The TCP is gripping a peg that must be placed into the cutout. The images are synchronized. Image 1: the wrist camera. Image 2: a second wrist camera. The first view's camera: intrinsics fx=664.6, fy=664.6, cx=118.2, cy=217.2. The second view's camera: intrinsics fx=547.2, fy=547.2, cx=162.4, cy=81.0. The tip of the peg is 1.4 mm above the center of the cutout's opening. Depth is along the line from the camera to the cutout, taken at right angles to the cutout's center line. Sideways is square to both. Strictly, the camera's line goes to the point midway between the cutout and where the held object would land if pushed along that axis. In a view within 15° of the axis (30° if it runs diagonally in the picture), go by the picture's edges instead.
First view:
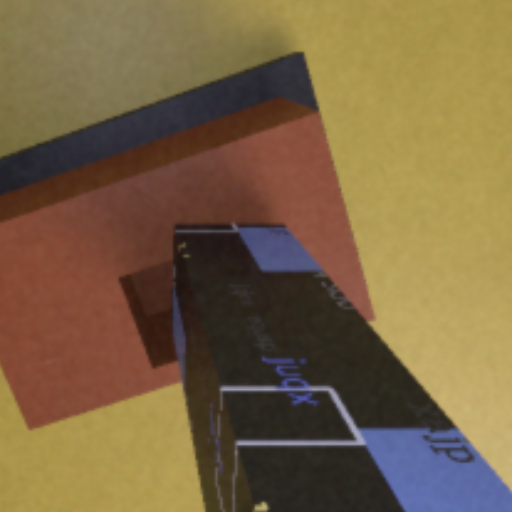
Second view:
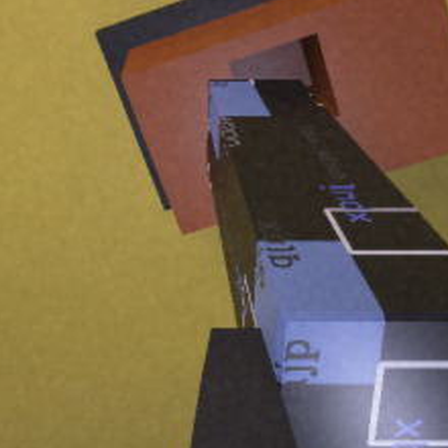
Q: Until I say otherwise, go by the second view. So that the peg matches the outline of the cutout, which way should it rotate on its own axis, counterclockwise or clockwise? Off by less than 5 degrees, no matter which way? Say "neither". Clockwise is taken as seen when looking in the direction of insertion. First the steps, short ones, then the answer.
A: Across its tip, its midline runs from [210, 120] to [293, 120]
Matched to the cutout, that would run from [212, 133] to [291, 107]
So it's rolled about 20° clockwise
Answer: counterclockwise

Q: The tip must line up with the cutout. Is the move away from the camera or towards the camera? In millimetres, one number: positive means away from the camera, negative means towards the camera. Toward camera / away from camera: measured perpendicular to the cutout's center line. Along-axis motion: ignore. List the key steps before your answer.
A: The second view: tip at [251, 120], cutout at [284, 89]
The first view: tip at [226, 274], cutout at [185, 307]
Let g be the gap along the axis, d the offset away from the second view's camera, and s the offset to the right in the second view
s ≈ -13.1 mm
In the second view it looks 2.3 mm out along the axis: 0.35 g + 0.93 d + 0.1 s = 2.3
In the first view it looks -5.4 mm out along the axis: 0.41 g - 0.88 d + 0.23 s = -5.4
Solving: g = 1.4 mm, d = 3.4 mm
Answer: -3.4

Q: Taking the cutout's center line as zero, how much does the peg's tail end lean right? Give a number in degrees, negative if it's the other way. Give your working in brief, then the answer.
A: Tip at [251, 120]
50 mm back along its center line: [288, 201]
If it were straight, that would be at [285, 202]
The difference has a component of 2.6 px right
At about 4.73 px/mm, that's 2.6 / 4.73 = 0.5 mm
Its tail end leans asin(0.5 / 50) = 1° that way, so its tip points left
Answer: +1
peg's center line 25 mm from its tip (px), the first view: [244, 316]
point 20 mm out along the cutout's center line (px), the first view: [195, 343]
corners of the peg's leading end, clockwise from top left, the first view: [176, 226], [279, 226], [273, 320], [174, 320]
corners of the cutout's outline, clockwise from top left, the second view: [227, 62], [316, 32], [340, 115], [254, 143]
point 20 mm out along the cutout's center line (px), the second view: [300, 111]
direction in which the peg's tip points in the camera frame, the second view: [0.00, -0.27, 0.96]
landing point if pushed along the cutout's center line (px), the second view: [250, 119]
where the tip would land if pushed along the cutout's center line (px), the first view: [225, 272]

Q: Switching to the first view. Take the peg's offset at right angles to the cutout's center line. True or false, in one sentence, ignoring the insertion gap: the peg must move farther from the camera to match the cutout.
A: True, it must move farther from the camera.

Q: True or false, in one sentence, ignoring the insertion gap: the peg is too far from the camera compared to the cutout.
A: False, it is not too far from the camera.

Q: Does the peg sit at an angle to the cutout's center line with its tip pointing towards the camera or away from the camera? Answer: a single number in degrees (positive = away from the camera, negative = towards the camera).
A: 0

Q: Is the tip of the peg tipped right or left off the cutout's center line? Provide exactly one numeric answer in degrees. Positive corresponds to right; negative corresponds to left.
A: +1

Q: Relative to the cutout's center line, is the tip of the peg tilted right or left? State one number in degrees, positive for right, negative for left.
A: +1
